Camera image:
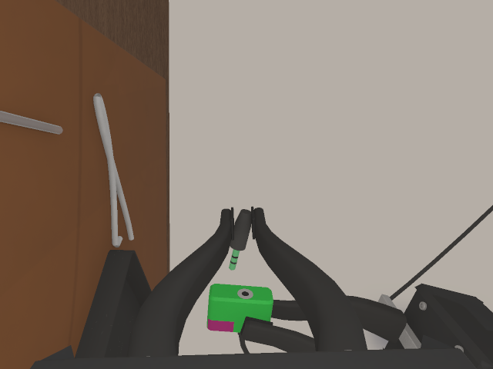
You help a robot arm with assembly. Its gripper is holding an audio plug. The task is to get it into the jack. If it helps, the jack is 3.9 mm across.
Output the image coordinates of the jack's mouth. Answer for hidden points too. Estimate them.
(245,293)

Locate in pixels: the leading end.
(231,269)

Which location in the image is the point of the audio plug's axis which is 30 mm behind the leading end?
(244,218)

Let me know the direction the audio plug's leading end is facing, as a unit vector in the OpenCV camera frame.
[-0.22, 0.92, 0.31]

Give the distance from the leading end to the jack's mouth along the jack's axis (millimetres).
12.2 mm

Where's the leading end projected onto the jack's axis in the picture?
(247,274)

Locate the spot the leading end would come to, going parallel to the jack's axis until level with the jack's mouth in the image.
(229,288)

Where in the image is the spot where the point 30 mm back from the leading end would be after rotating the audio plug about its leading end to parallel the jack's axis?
(236,217)

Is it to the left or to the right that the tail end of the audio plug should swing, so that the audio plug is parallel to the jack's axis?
Left

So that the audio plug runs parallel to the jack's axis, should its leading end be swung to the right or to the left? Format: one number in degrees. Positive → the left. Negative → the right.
-8

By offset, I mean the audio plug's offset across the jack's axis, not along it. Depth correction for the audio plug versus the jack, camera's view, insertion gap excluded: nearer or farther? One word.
nearer

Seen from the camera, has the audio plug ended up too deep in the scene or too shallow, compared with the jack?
Too deep
